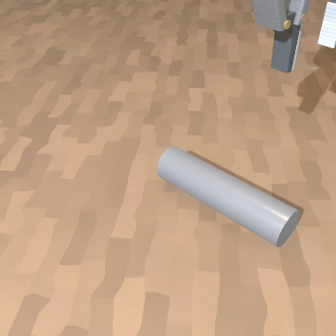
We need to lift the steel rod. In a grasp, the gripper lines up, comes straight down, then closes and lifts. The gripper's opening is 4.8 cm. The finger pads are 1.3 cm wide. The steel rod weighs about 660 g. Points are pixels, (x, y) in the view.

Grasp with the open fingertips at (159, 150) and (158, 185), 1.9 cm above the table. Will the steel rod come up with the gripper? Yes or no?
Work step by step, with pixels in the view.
Way in: clear.
The fingers overlap it by 1.0 cm from their tips.
They meet a corner or a slope.
That's too steep for friction to hold.
Answer: No
